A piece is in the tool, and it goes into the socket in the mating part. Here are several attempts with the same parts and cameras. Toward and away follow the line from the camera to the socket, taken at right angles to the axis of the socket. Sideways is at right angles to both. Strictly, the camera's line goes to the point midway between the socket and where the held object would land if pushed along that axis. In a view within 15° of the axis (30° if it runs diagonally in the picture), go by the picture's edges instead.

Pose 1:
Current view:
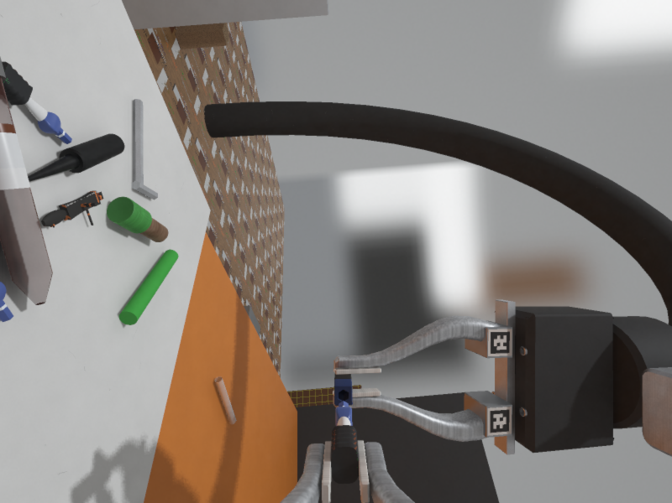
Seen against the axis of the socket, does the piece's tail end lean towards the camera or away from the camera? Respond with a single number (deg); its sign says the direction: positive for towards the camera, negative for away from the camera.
0
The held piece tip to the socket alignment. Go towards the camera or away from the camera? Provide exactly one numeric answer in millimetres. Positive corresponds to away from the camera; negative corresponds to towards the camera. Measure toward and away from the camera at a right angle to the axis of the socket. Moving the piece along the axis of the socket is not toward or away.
0.0
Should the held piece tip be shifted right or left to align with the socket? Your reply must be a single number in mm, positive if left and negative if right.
0.0
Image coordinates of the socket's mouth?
(343, 395)

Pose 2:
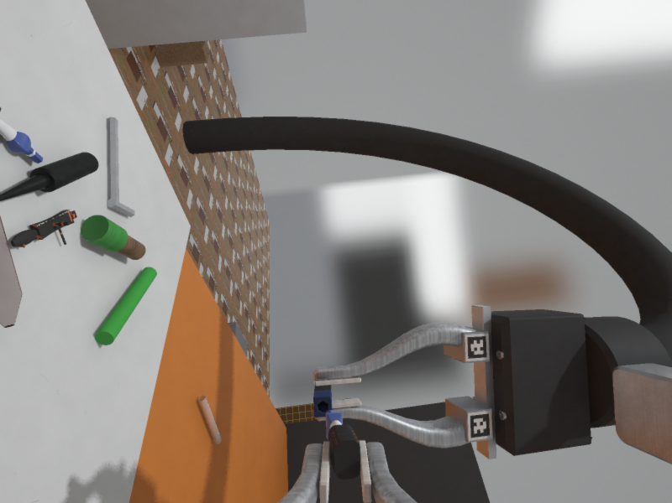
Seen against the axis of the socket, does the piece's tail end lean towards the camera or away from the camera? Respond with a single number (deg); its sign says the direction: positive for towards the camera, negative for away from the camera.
5
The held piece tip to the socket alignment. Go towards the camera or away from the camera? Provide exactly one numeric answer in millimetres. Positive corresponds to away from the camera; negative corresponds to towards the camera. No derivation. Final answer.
1.0
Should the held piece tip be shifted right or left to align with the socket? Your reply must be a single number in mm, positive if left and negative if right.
3.5
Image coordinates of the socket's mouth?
(322, 407)

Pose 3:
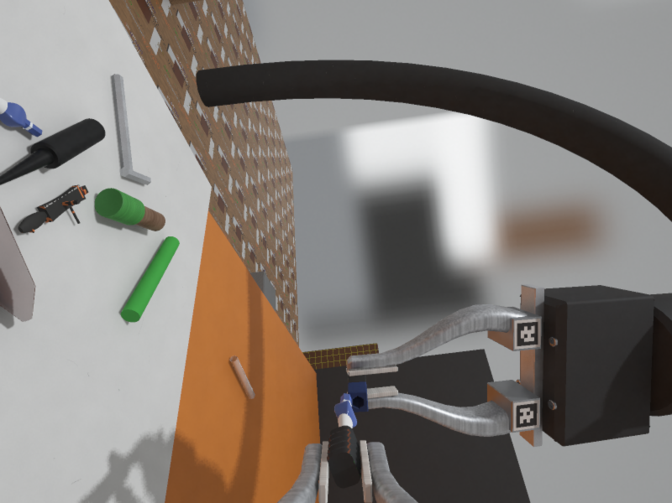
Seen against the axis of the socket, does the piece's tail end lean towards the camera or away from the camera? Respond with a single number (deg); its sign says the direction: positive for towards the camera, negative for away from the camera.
0
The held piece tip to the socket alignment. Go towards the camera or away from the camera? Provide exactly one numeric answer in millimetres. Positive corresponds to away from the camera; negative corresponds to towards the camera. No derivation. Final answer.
2.1
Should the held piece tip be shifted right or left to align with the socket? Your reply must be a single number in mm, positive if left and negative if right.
-5.4
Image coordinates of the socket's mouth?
(358, 402)

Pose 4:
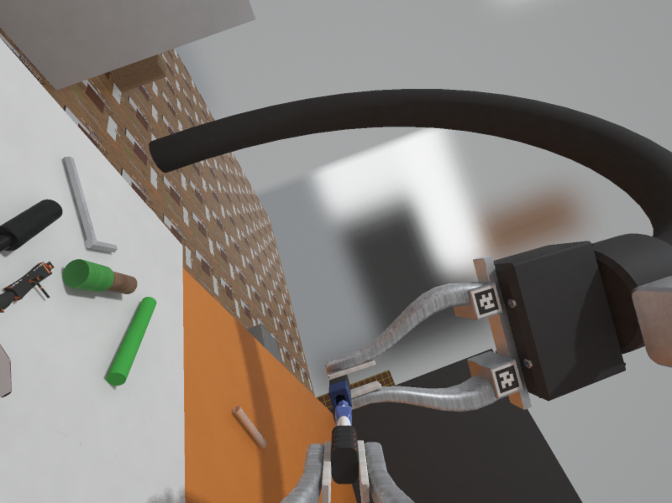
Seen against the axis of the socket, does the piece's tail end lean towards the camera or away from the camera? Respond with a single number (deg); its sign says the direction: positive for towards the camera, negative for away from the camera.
0
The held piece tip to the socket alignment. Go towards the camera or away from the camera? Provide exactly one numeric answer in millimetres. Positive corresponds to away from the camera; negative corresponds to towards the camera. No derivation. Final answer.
0.1
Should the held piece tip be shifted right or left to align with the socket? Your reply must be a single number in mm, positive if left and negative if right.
1.3
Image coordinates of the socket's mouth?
(340, 400)

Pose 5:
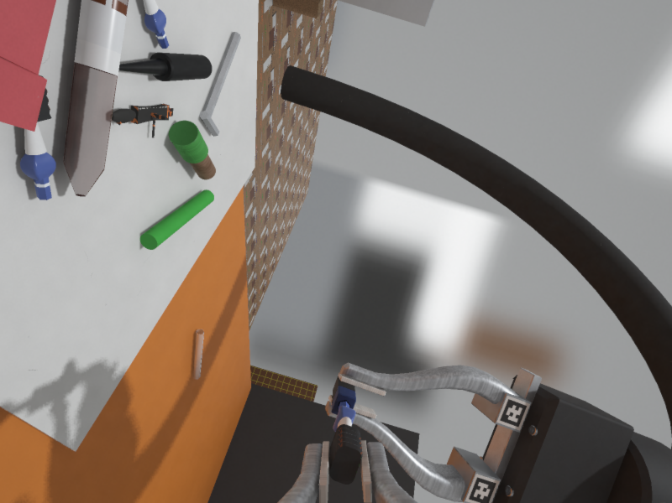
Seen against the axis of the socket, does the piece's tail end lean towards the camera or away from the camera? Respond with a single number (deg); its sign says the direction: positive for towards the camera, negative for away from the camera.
0
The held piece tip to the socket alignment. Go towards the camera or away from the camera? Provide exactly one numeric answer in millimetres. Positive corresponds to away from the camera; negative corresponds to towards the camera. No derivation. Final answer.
0.1
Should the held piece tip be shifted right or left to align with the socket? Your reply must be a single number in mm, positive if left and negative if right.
0.0
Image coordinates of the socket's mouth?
(343, 406)

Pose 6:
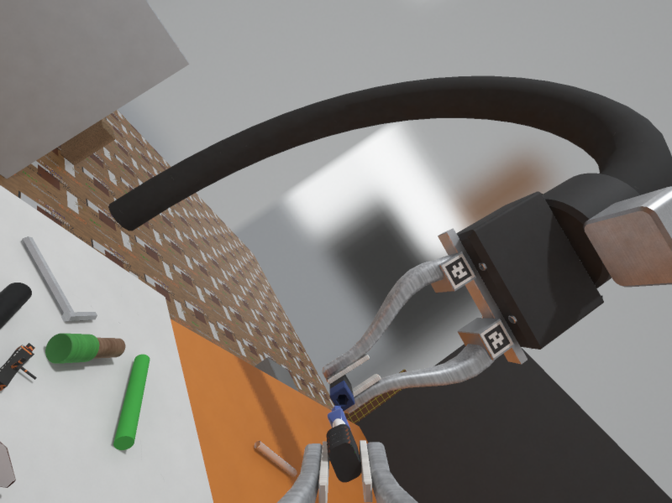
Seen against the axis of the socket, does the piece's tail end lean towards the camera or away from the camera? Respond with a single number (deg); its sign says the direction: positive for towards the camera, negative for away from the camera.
2
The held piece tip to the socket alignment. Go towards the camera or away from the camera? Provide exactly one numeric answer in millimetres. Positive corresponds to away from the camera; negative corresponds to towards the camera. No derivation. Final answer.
-1.4
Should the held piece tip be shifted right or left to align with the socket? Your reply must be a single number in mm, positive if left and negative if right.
-2.9
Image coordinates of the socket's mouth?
(342, 400)

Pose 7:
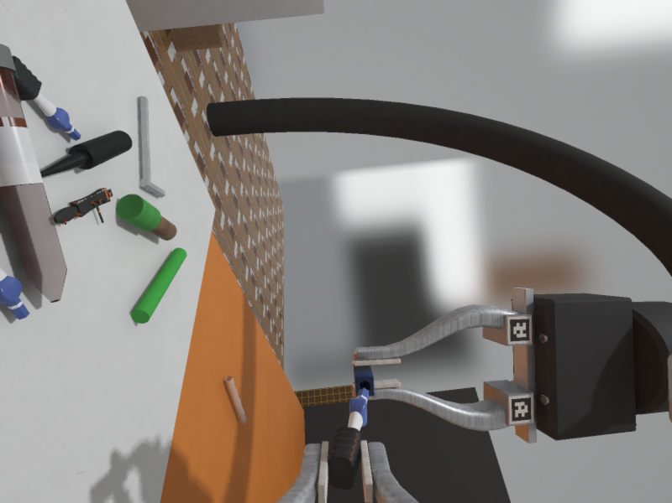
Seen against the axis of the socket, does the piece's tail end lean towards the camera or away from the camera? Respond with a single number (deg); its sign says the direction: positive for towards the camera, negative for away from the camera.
-9
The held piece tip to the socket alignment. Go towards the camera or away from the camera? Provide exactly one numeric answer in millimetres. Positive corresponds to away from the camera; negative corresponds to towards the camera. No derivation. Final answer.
1.6
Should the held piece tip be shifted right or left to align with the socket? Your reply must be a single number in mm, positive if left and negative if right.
-0.9
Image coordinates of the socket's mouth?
(364, 386)

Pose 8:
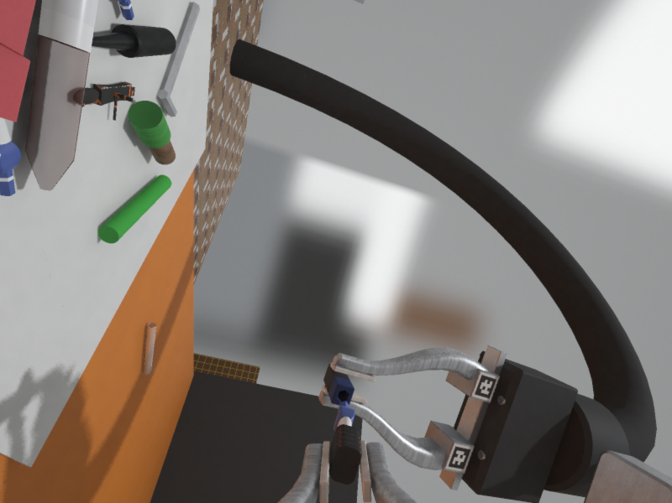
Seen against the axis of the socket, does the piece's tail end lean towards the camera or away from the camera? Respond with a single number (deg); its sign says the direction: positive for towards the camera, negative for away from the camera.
7
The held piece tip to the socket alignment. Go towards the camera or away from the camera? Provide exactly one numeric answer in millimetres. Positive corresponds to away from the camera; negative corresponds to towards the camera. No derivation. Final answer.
-1.6
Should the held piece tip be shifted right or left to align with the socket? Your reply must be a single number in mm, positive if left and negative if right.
-1.4
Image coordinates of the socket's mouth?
(343, 396)
